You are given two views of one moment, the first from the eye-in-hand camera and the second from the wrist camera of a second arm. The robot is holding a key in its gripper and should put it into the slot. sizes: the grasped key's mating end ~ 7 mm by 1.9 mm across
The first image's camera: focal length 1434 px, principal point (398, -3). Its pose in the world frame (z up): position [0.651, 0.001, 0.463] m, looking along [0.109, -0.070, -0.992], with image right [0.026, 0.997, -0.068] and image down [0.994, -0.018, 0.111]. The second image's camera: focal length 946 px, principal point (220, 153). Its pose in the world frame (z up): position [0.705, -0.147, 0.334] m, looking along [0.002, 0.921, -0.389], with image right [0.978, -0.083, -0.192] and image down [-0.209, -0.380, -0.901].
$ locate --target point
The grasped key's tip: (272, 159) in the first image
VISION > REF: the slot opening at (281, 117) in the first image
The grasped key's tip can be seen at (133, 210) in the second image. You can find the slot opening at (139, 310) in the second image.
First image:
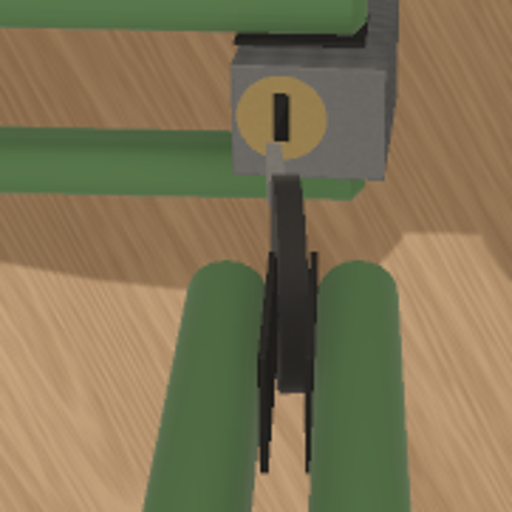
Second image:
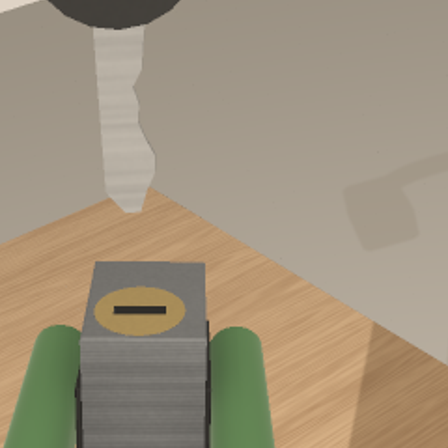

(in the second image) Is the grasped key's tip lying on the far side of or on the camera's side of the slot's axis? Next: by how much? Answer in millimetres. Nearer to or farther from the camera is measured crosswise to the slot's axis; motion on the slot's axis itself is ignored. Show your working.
The second image: leading end at (133, 210), slot at (139, 310)
The first image: leading end at (272, 159), slot at (281, 117)
Let g be the gap along the axis, d the offset away from the second image's camera, and s the offset to the right in the second image
s ≈ -0.8 mm
In the second image it looks 13.5 mm out along the axis: 0.85 g + 0.53 d = 13.5
In the first image it looks 0.6 mm across the axis (right is positive): 0.93 d + 0.36 s = 0.6
Solving: g = 15.3 mm, d = 1.0 mm
Answer: far side, 1.0 mm

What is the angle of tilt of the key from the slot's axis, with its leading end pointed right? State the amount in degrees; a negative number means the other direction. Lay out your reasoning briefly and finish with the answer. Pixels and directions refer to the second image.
Leading end at (133, 210)
20 mm back along its center line: (122, 65)
If it were straight, that would be at (132, 70)
The difference has a component of 9.7 px left
At about 7.67 px/mm, that's 9.7 / 7.67 = 1.3 mm
Its back end leans asin(1.3 / 20) = 4° that way, so its leading end points right
Answer: 4

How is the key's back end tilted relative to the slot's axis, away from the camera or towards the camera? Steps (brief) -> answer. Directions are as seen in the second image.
If it were straight, the key would be seen about 64° from end-on
It's seen about 75° from end-on
Its back end leans 75 - 64 = 11° away from the camera, so its leading end points towards the camera
Answer: away

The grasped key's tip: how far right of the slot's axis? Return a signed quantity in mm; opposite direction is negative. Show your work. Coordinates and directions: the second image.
Leading end at (133, 210), slot at (139, 310)
Gap along the axis ≈ 15.3 mm
Pushed straight in, it lands at (134, 306)
Its miss has a component of 5.7 px left
Scale that way ≈ 7.04 px/mm
Offset = 5.7 / 7.04 = 0.8 mm
Answer: -0.8
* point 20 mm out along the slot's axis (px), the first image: (260, 180)
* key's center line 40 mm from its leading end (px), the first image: (290, 297)
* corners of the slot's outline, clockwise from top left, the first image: (273, 93), (289, 94), (290, 142), (273, 141)
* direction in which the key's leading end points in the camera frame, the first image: [-0.13, -0.26, 0.96]
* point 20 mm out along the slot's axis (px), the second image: (139, 181)
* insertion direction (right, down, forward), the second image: [-0.03, 0.93, 0.38]
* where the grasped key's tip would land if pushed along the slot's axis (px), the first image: (287, 112)
